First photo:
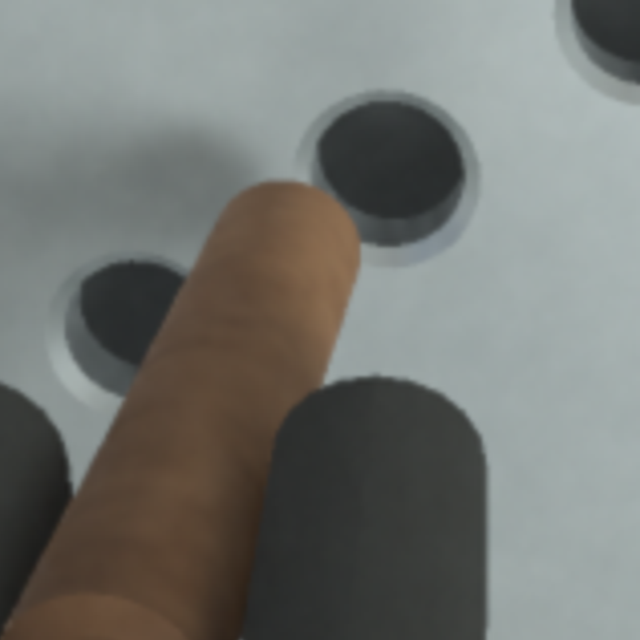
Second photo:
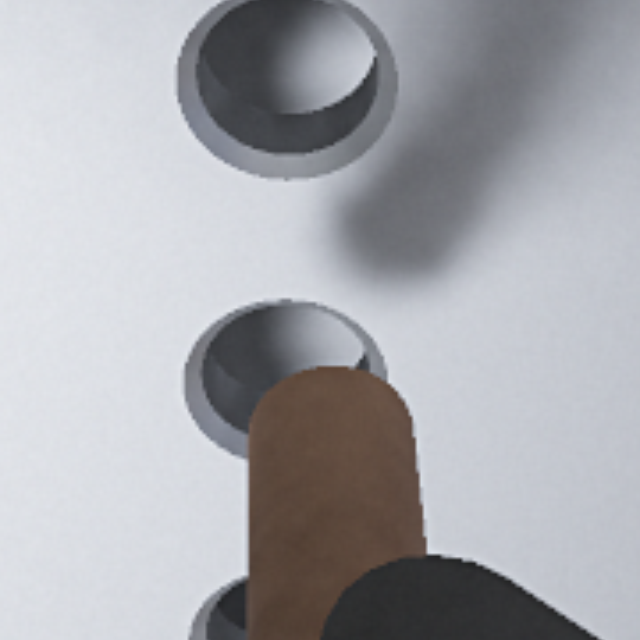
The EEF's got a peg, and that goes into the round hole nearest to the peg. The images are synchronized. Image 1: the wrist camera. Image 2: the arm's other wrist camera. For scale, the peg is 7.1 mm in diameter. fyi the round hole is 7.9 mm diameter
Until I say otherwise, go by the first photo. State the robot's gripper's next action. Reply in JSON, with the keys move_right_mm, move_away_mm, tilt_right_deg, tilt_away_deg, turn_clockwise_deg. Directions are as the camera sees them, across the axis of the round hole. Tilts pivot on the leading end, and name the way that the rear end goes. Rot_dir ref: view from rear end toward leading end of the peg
{"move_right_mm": 3.9, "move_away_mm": -1.2, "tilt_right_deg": 3, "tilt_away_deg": -1, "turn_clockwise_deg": 0}
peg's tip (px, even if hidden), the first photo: (288, 244)
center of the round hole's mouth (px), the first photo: (386, 180)
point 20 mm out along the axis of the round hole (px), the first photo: (356, 350)
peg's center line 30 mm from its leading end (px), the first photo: (146, 584)
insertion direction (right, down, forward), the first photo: [0.06, -0.24, 0.97]
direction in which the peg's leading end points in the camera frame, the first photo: [0.12, -0.24, 0.96]
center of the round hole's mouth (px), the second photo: (286, 384)
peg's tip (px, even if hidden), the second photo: (330, 424)
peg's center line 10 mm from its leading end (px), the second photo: (338, 566)
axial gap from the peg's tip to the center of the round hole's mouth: 8 mm
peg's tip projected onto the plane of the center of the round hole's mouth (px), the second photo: (331, 321)
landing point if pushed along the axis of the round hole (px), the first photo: (305, 184)
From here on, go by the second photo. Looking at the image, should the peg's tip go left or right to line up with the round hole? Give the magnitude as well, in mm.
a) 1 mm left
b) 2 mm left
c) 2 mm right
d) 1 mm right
b
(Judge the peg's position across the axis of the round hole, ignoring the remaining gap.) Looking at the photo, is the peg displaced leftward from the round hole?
No
